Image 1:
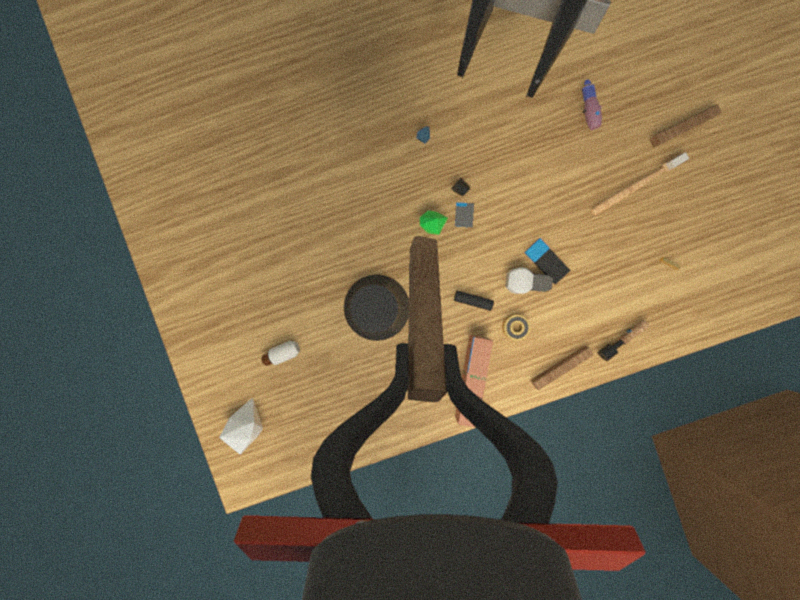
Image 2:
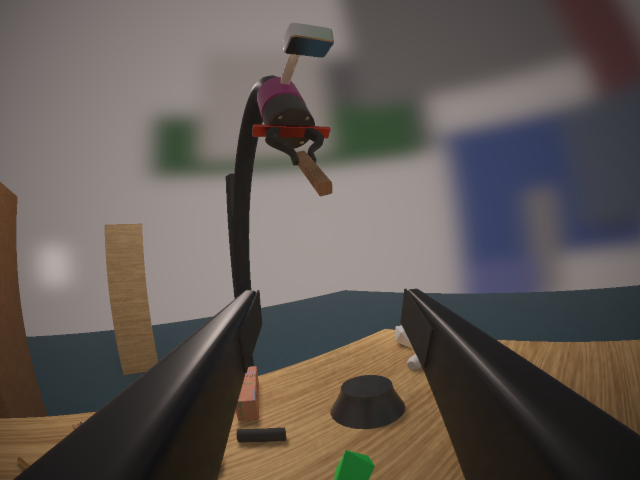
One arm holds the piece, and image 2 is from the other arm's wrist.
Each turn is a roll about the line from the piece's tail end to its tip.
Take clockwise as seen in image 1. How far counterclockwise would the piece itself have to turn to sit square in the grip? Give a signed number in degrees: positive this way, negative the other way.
13

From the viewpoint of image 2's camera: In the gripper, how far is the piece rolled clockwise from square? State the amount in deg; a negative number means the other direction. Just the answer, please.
-13

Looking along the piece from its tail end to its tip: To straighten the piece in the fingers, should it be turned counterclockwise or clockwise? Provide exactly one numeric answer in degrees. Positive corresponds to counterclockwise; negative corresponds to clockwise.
13

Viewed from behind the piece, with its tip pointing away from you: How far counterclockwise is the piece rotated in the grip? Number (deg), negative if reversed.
-13
